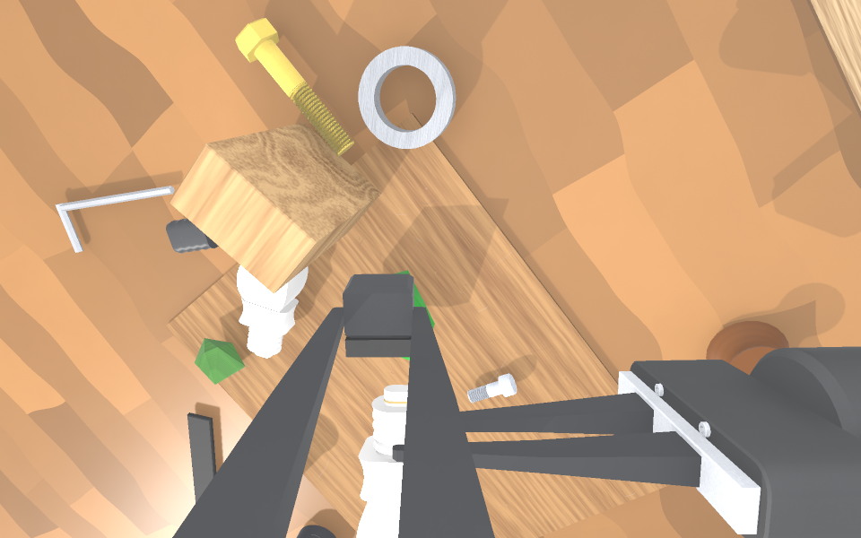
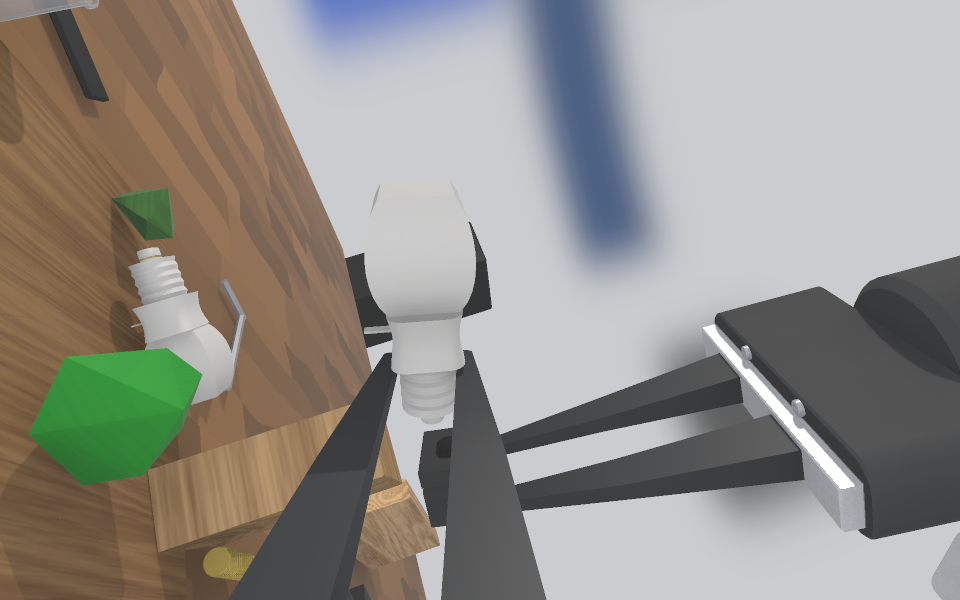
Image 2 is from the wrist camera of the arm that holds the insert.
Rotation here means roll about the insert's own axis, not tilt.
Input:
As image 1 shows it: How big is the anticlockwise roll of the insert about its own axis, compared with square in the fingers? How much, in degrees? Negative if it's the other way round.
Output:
-6
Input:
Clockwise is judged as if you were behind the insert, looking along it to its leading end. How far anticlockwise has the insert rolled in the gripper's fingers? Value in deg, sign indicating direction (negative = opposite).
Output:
+6
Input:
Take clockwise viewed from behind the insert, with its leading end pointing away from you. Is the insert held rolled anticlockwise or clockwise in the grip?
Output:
Anticlockwise
